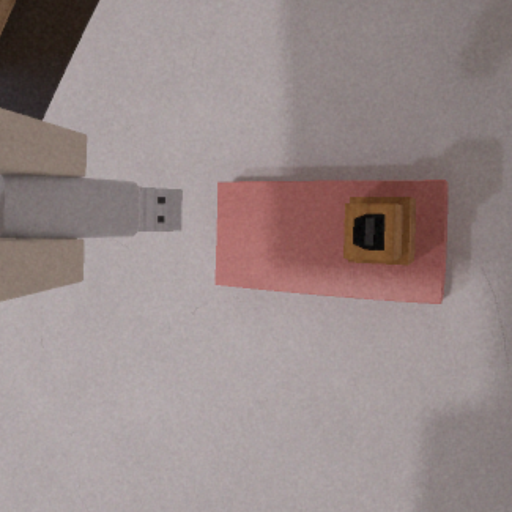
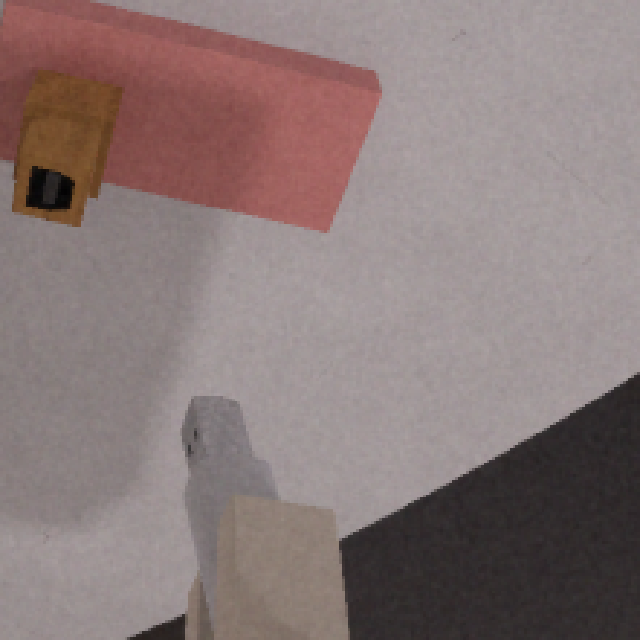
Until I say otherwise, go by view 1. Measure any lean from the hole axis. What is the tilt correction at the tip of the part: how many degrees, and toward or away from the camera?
12° away from the camera
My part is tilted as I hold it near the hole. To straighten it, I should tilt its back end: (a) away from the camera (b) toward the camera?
b
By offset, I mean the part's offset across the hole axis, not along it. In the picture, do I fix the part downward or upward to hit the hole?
Fix it downward in the picture.
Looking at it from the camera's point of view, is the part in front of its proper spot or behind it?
behind
